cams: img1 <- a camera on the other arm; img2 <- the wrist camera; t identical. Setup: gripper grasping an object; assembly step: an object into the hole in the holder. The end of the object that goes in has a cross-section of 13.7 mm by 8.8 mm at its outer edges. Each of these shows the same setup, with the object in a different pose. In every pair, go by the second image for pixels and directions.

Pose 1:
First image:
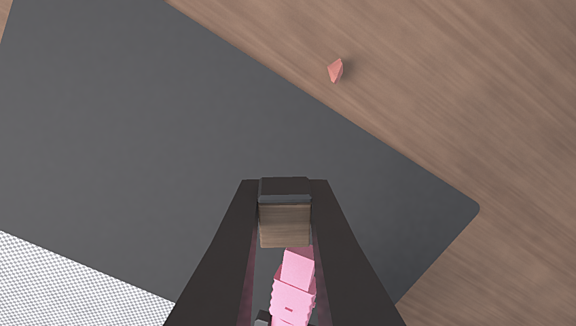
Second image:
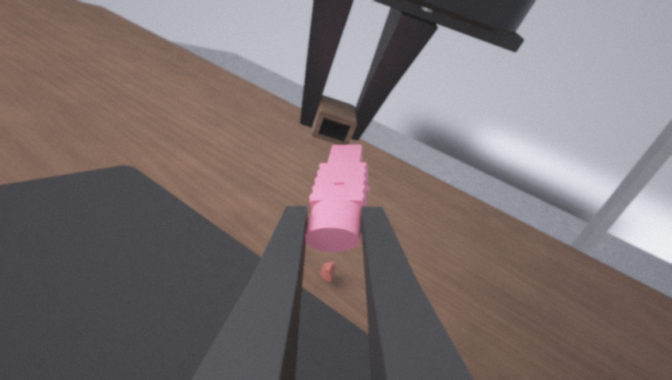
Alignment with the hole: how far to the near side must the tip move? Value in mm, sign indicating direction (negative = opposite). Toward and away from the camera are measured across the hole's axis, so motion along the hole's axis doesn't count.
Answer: +6.4
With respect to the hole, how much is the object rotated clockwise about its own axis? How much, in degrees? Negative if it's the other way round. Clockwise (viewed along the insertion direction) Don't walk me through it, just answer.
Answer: -24

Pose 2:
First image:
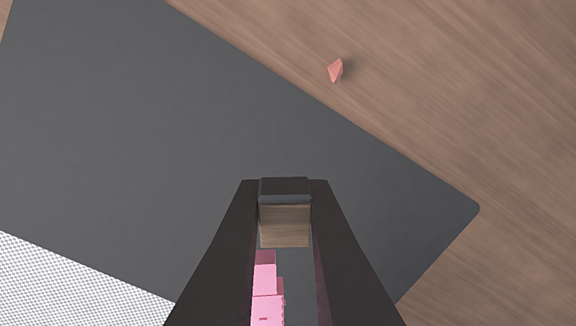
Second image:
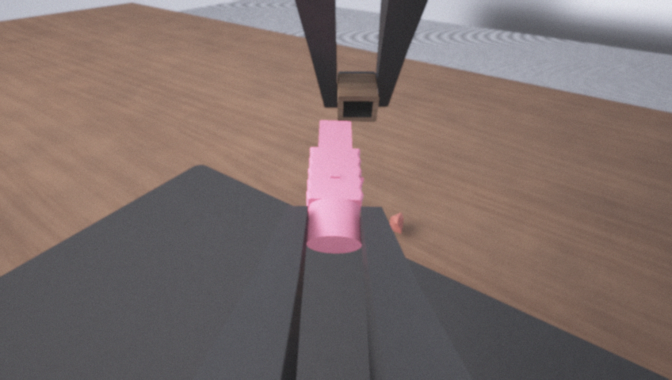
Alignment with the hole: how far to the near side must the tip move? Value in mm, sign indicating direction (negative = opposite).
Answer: +0.3
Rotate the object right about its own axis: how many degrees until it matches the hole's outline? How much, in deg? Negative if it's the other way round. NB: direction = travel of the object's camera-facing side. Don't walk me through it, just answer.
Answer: -2

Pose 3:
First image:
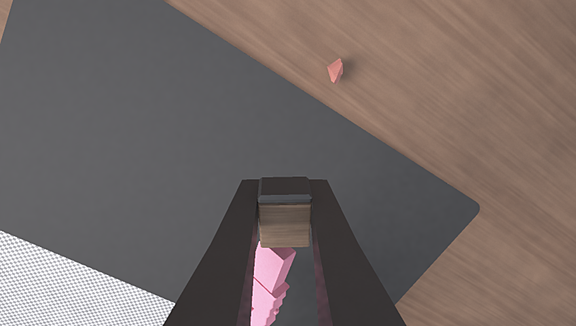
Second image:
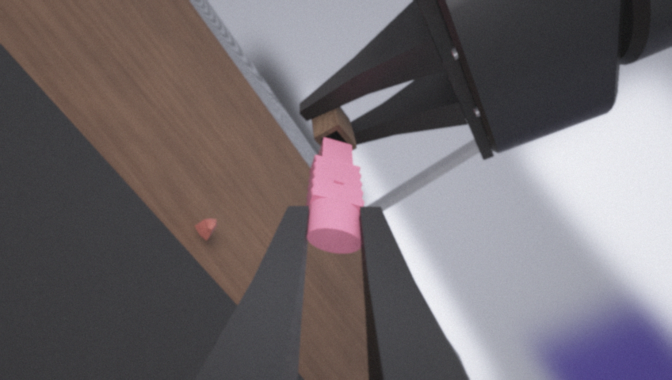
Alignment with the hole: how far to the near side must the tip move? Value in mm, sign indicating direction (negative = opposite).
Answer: -2.6
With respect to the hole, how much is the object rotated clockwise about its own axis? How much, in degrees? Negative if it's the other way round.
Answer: -41

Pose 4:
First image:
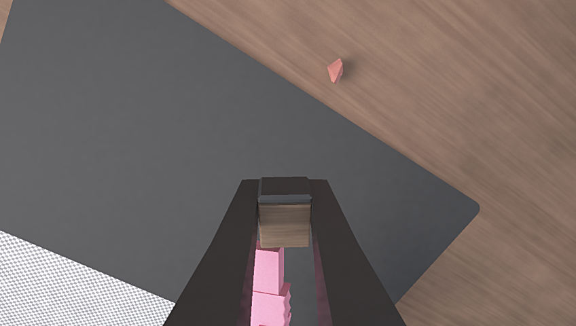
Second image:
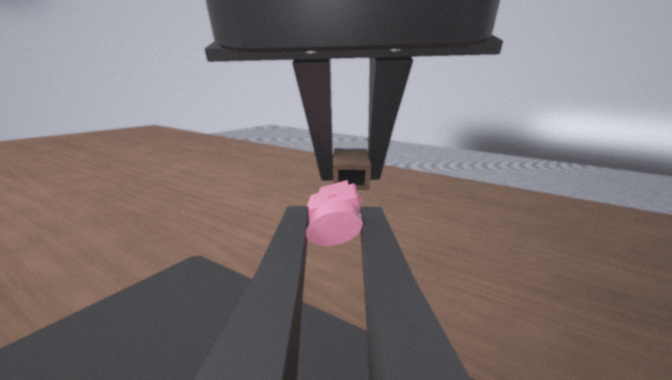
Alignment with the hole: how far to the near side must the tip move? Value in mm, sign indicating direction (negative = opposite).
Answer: +2.9
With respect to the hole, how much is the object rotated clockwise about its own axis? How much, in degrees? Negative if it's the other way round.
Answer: -16
